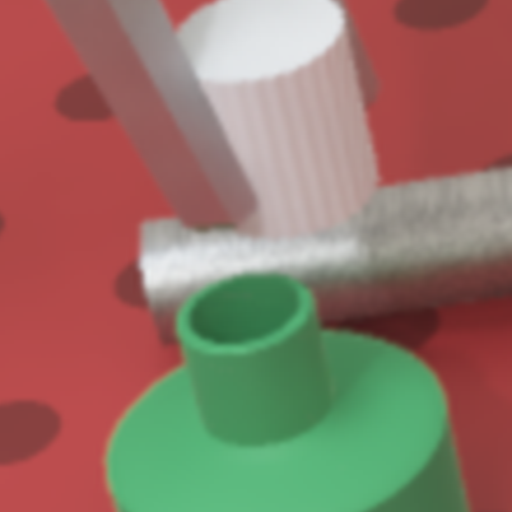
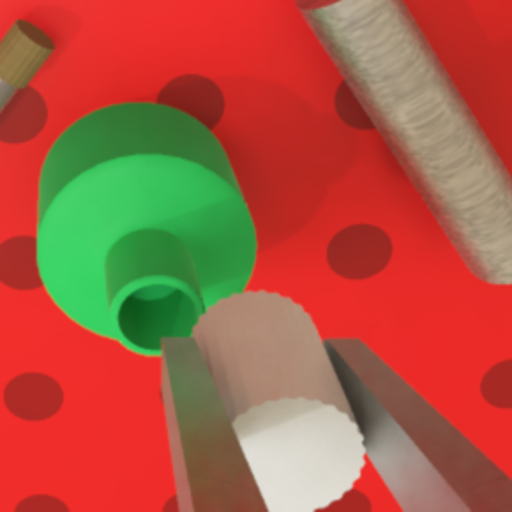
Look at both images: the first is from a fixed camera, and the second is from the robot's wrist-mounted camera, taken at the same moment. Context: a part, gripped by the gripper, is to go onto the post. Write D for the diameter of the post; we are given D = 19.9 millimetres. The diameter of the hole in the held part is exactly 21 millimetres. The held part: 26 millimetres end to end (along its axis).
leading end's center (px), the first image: (294, 190)
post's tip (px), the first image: (244, 310)
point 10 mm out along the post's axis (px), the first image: (229, 252)
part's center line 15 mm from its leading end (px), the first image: (272, 102)
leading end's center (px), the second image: (253, 344)
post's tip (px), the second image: (157, 317)
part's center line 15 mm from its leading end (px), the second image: (272, 404)
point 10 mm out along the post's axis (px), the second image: (163, 353)
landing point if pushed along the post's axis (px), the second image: (243, 312)
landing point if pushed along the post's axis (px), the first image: (306, 242)

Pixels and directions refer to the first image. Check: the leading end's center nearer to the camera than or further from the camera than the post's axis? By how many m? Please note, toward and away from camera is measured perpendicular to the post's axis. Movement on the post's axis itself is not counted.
0.0135 m further

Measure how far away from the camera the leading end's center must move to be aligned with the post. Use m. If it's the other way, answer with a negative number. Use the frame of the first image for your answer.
-0.0135

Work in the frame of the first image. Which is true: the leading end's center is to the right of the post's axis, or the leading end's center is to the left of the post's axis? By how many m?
0.0110 m right

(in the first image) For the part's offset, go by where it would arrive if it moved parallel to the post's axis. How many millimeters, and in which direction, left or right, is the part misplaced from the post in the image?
11.0 mm, right
